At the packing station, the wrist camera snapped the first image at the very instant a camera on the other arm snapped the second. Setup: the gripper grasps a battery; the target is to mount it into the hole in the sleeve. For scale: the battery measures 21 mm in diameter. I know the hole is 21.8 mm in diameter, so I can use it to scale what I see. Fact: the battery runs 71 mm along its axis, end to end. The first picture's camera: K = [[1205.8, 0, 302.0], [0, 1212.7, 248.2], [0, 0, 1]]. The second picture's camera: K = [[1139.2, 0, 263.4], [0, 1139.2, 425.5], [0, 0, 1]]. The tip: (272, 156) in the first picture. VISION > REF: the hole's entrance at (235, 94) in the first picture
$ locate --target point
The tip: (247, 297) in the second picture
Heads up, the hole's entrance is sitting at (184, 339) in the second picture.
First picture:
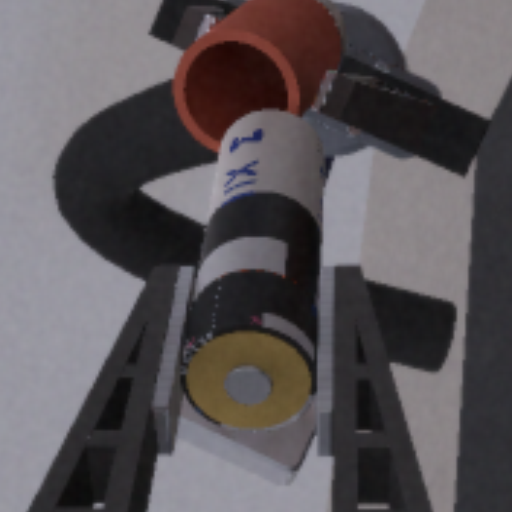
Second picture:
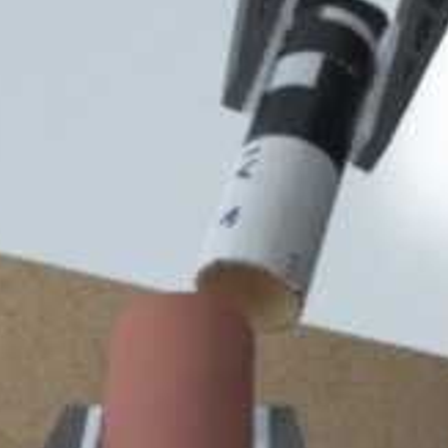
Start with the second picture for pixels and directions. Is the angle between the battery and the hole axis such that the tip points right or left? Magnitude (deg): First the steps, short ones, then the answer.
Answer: Tip at (247, 297)
50 mm back along its center line: (309, 110)
If it were straight, that would be at (249, 122)
The difference has a component of 57.9 px right
At about 4.81 px/mm, that's 57.9 / 4.81 = 12.0 mm
Its tail end leans asin(12.0 / 50) = 14° that way, so its tip points left
Final answer: left, 14°
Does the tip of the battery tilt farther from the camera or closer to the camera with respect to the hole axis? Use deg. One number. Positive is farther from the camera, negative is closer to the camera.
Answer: 6
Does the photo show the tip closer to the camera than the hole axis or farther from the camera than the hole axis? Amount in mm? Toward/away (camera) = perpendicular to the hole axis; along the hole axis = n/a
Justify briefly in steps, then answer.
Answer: The second picture: tip at (247, 297), hole at (184, 339)
The first picture: tip at (272, 156), hole at (235, 94)
Let g be the gap along the axis, d the offset away from the second picture's camera, and s the offset to the right in the second picture
s ≈ 11.5 mm
In the second picture it looks 8.4 mm out along the axis: 0.76 g - 0.65 d + 0.02 s = 8.4
In the first picture it looks 3.3 mm out along the axis: 0.4 g - 0.82 d - 0.41 s = 3.3
Solving: g = 4.1 mm, d = -7.8 mm
Final answer: closer, 7.8 mm
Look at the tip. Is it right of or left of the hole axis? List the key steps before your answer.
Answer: Tip at (247, 297), hole at (184, 339)
Gap along the axis ≈ 4.1 mm
Pushed straight in, it lands at (247, 314)
Its miss has a component of 62.6 px right
Scale that way ≈ 5.44 px/mm
Offset = 62.6 / 5.44 = 11.5 mm
Final answer: right
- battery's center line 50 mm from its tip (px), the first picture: (256, 303)
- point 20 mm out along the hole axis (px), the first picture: (205, 124)
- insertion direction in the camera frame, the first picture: [0.23, -0.39, 0.89]
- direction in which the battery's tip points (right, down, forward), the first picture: [0.03, -0.55, 0.83]
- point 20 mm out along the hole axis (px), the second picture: (188, 262)
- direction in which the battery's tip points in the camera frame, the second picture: [-0.25, 0.83, -0.51]
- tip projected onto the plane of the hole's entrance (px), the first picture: (277, 149)
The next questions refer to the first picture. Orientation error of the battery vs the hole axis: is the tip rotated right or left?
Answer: left
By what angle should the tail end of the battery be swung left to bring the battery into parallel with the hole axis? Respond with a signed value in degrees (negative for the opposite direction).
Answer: 12
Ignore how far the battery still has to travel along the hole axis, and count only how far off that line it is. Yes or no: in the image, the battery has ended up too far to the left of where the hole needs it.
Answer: No
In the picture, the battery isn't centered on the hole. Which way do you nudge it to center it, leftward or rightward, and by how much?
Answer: Leftward, 8.6 mm
